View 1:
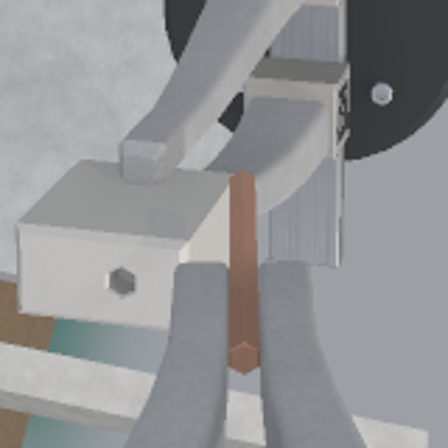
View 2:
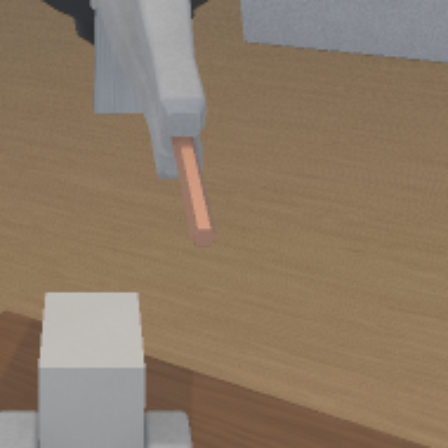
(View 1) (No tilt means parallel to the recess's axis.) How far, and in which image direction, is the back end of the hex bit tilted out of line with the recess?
14.6° to the right

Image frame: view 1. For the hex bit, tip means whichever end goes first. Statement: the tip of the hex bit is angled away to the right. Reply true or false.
false

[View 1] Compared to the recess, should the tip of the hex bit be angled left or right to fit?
Right.

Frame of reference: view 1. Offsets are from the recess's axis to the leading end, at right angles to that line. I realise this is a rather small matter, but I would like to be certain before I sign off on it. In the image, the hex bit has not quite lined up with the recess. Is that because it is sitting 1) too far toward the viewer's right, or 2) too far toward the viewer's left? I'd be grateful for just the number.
1

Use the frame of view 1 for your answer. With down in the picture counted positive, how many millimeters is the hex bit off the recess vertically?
-16.3 mm

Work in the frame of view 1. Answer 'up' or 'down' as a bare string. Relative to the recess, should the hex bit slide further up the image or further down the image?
down

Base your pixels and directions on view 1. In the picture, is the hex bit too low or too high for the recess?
It's too high in the picture.

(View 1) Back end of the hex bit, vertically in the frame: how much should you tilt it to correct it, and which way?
2.6°, up

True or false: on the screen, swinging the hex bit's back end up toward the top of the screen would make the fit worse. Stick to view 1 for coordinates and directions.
False

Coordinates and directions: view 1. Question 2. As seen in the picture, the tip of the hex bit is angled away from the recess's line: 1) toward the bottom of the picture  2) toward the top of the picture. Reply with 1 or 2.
2
